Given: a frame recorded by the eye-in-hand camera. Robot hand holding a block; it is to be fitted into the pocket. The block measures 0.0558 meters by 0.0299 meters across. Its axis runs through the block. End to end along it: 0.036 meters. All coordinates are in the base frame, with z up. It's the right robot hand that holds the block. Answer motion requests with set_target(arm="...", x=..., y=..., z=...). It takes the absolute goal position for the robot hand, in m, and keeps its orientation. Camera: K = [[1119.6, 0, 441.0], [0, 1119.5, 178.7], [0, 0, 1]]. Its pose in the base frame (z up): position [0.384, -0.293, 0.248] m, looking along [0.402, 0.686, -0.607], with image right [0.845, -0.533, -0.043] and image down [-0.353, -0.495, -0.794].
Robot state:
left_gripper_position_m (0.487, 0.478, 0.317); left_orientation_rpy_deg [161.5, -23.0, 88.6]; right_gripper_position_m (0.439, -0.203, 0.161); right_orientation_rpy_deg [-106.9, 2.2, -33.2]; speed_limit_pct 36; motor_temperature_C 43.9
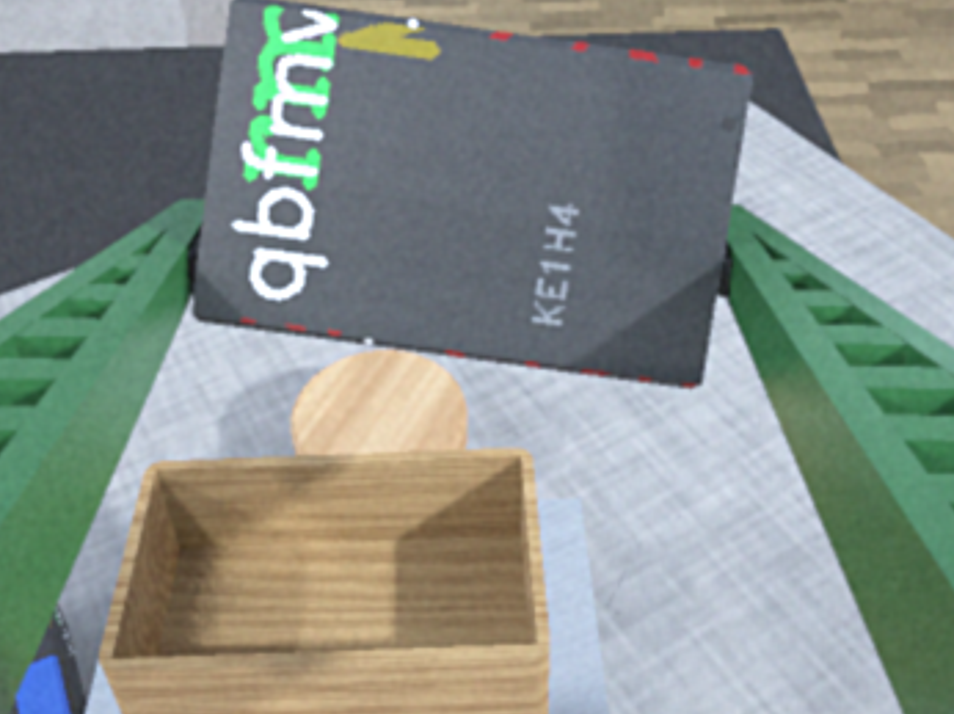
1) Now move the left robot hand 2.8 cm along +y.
set_target(arm="left", x=0.487, y=0.506, z=0.317)
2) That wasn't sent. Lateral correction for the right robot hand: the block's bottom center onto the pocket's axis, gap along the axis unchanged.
set_target(arm="right", x=0.423, y=-0.195, z=0.161)
